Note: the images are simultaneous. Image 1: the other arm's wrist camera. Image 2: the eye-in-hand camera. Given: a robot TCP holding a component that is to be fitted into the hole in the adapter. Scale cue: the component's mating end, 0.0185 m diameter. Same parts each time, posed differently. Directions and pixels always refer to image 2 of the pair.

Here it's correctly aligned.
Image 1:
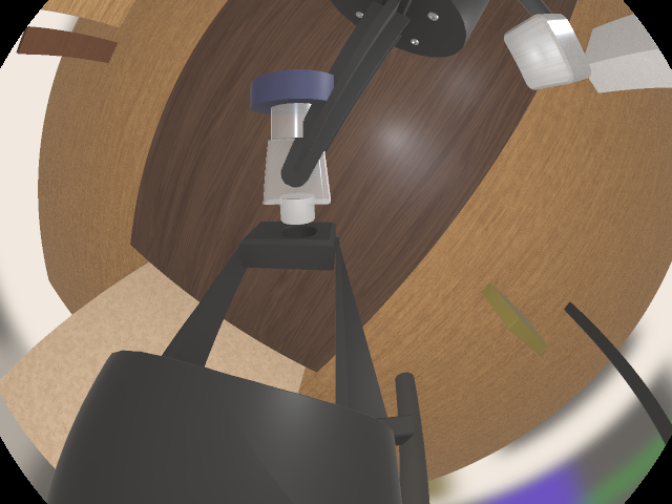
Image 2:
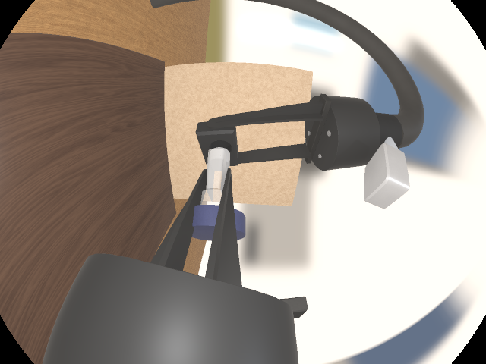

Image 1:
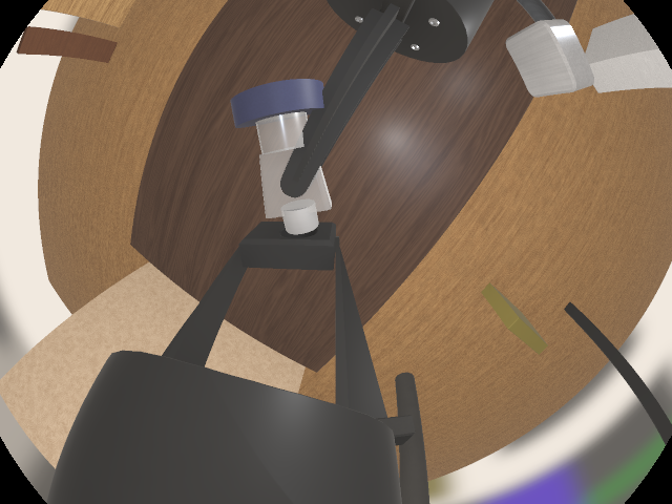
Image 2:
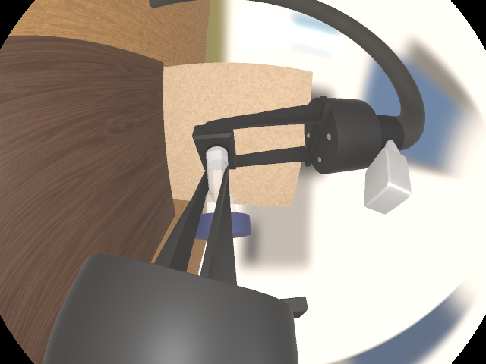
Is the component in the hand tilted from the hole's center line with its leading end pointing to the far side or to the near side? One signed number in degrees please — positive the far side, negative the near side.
-7
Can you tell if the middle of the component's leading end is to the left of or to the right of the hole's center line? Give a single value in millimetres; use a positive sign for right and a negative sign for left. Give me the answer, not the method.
-1
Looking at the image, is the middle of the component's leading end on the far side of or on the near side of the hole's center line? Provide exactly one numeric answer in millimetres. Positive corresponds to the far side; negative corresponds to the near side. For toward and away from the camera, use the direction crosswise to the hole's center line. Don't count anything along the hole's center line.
-2
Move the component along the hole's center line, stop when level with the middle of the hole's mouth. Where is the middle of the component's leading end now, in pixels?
[217, 150]
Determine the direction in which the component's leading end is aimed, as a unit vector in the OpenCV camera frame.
[-0.10, -0.92, 0.39]

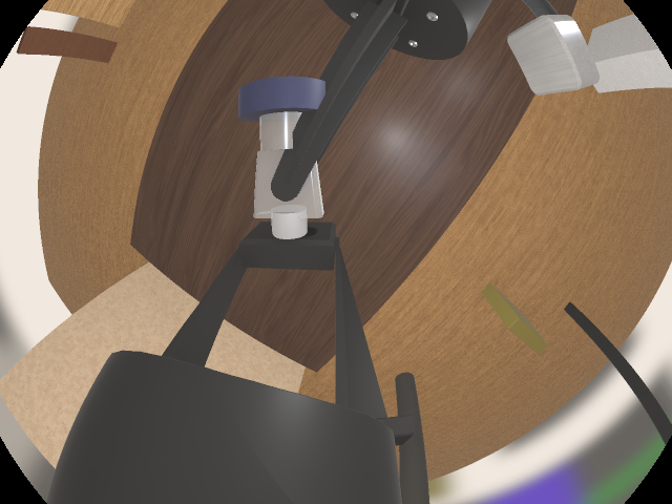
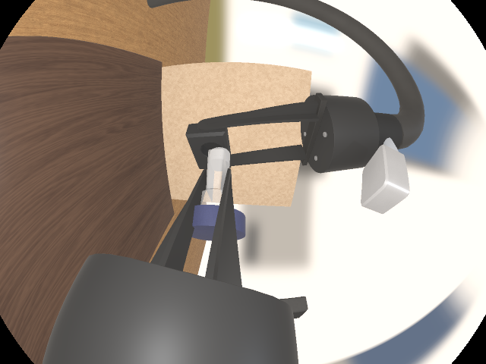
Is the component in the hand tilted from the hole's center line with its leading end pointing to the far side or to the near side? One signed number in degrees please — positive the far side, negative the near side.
0
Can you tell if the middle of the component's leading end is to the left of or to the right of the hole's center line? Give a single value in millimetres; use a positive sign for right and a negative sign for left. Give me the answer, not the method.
8
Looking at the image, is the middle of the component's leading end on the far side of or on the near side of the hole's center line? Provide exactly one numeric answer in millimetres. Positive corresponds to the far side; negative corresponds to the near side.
1
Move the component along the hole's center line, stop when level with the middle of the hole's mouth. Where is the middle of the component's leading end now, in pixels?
[220, 152]
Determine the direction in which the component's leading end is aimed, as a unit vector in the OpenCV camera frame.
[0.00, -0.86, 0.52]
